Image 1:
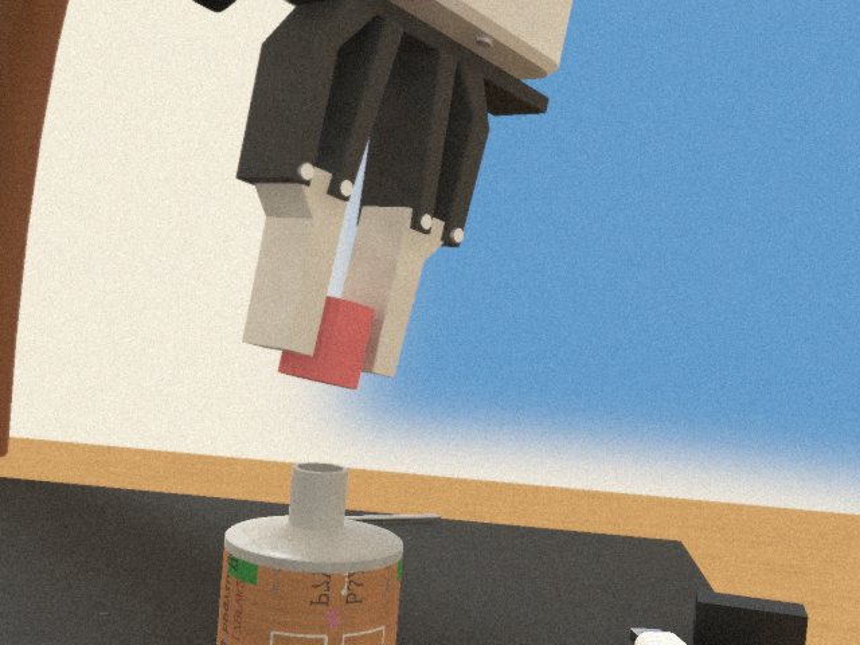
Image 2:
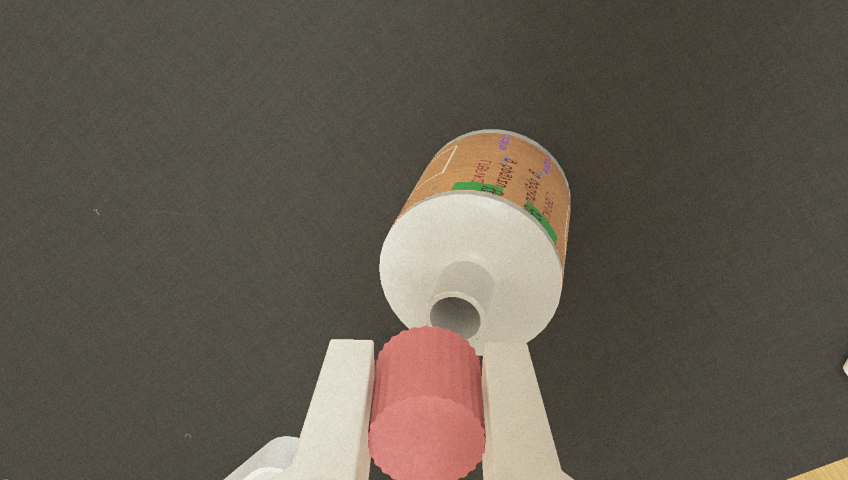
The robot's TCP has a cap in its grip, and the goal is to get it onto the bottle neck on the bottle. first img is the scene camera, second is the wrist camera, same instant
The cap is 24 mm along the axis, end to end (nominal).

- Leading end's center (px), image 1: [317, 380]
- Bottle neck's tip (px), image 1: [320, 467]
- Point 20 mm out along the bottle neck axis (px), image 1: [325, 401]
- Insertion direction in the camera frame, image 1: [-0.08, 1.00, 0.05]
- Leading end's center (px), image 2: [428, 369]
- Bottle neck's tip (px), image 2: [455, 319]
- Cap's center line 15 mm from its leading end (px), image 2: [427, 412]
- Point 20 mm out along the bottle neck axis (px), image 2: [440, 364]
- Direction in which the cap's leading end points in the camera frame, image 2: [0.01, -0.46, 0.89]
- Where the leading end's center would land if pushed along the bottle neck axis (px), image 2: [448, 310]
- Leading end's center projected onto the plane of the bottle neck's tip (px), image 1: [310, 466]
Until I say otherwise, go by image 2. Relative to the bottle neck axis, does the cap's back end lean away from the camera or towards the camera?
Towards
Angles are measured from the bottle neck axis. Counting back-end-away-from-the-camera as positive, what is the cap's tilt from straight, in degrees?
-3 degrees
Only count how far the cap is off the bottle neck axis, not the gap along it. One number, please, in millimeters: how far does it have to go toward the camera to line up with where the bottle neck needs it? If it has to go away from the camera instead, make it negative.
-2.0 mm
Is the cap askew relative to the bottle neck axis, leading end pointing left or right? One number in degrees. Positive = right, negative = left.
-11
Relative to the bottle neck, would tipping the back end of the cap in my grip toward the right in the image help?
No
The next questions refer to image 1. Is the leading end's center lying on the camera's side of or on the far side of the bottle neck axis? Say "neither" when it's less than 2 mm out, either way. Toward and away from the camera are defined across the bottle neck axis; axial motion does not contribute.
neither
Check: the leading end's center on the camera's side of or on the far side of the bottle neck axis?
Far side
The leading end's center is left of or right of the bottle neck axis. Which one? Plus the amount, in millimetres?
2.9 mm left
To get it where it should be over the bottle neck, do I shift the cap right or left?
right
